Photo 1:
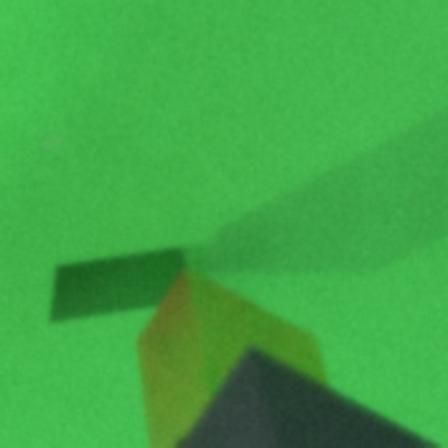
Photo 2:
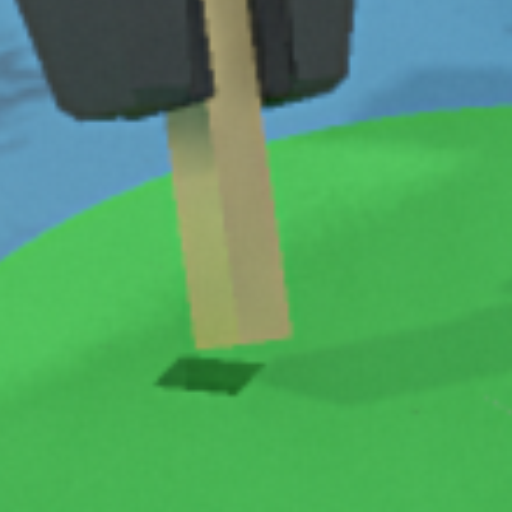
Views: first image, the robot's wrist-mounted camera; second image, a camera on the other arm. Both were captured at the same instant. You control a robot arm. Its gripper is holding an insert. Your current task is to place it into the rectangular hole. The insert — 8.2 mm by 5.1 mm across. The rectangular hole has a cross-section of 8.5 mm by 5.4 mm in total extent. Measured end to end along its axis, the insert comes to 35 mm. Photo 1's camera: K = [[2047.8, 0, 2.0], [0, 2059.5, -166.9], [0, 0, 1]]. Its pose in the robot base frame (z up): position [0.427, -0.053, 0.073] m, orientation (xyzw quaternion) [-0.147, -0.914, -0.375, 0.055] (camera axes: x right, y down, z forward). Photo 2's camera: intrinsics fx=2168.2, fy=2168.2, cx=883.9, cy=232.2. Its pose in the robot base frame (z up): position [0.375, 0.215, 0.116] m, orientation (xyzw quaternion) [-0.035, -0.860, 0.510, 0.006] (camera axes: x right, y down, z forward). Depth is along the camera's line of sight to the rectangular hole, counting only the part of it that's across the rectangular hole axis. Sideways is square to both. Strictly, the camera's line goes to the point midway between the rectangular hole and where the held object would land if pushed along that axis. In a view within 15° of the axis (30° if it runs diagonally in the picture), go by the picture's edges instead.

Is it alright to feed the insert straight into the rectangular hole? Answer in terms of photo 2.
No. Tilt the insert's tail end 4 degrees left and 29 degrees towards the camera, pivoting on its tip. Twist it 30 degrees counterclockwise, as seen from its tail end. Shift the insert 3.5 mm left and 2.7 mm away from the camera. Then slide it straight in.
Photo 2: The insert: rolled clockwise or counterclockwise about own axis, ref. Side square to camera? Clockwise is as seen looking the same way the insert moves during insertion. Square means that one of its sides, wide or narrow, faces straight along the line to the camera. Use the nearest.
counterclockwise
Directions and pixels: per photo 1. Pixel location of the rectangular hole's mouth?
[127, 283]
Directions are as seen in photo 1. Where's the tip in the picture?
[226, 337]
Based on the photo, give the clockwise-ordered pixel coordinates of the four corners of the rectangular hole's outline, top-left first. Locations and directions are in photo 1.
[55, 265], [208, 242], [196, 300], [48, 323]
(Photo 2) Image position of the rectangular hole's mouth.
[208, 375]
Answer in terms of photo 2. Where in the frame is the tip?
[243, 343]
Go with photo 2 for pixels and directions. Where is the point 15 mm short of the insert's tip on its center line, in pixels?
[221, 178]
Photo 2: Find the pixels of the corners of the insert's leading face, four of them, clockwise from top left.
[196, 349], [247, 342], [291, 337], [240, 344]
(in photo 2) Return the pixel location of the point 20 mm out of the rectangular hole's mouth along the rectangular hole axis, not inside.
[168, 180]
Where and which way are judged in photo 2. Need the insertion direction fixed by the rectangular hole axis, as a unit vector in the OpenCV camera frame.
[0.03, 0.88, 0.48]
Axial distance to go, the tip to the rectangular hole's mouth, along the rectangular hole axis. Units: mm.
4.1 mm
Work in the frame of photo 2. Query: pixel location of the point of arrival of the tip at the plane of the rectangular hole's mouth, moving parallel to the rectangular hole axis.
[251, 381]
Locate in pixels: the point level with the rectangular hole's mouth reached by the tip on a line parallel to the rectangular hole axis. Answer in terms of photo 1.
[204, 274]
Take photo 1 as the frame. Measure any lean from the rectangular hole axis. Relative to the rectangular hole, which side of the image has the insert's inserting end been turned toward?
Right
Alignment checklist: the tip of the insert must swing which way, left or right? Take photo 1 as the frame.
left
